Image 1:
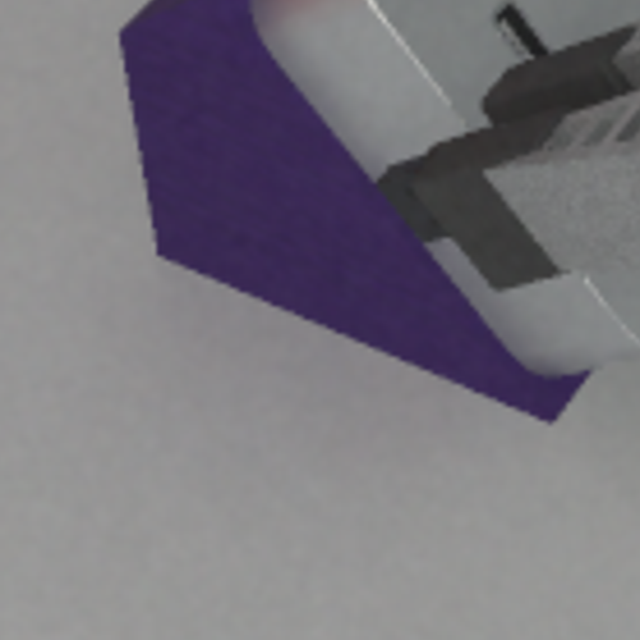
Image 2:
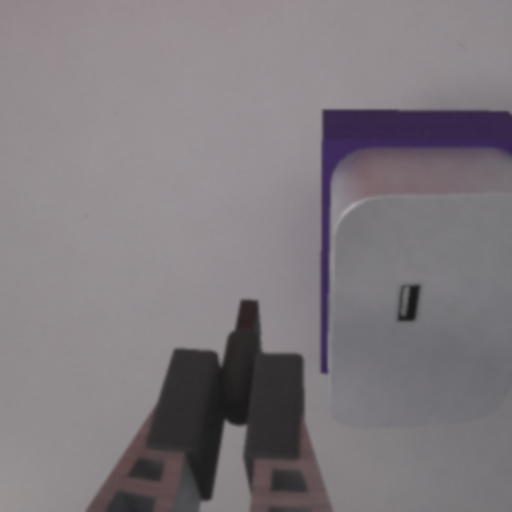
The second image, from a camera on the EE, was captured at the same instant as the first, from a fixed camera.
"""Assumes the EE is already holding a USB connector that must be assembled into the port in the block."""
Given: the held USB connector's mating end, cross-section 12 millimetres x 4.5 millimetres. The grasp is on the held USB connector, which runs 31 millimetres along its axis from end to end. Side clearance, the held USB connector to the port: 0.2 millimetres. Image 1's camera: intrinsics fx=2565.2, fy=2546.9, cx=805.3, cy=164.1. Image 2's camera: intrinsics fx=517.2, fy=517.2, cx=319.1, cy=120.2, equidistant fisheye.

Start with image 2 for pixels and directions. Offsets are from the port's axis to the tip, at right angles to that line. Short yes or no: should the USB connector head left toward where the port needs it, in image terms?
No

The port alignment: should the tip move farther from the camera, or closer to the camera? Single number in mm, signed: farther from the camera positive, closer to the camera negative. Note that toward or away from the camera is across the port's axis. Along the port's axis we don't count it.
-0.2

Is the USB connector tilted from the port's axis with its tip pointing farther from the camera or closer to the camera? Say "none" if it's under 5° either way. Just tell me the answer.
none

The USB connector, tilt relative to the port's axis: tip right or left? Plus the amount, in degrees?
0°

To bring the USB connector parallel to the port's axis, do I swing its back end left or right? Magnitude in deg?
0°

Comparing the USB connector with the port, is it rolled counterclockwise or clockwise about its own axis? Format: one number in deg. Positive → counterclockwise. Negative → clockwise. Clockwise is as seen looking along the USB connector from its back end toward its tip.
0
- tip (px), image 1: (406, 204)
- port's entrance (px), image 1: (525, 40)
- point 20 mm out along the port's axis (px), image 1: (610, 10)
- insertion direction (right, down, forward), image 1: [-0.72, 0.20, 0.67]
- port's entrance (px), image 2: (408, 303)
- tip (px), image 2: (251, 316)
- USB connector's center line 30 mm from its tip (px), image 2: (236, 408)
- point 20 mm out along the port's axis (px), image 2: (420, 358)
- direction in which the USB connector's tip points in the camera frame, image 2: [0.00, -0.35, 0.94]
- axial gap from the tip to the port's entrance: 3.2 mm
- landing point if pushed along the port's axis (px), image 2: (252, 308)
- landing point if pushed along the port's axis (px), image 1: (393, 209)
